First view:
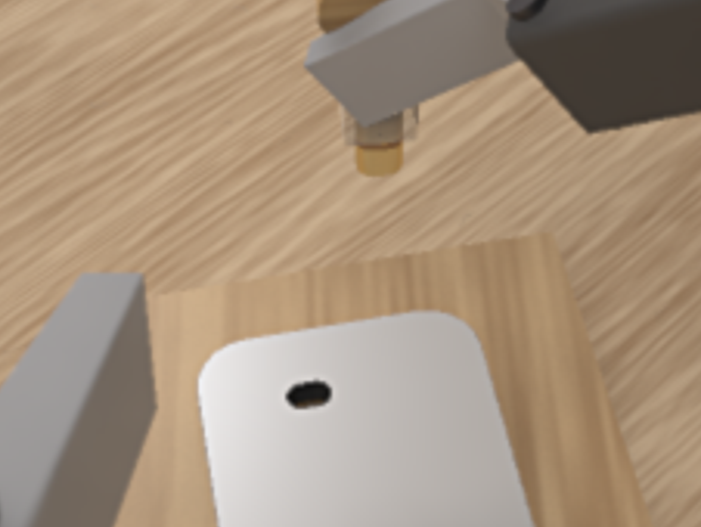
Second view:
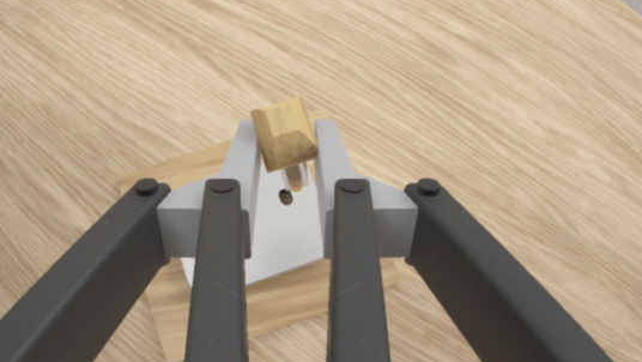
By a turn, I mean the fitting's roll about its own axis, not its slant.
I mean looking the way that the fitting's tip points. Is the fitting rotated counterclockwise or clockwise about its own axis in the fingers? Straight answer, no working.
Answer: Counterclockwise
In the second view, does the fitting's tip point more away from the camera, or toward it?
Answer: Away
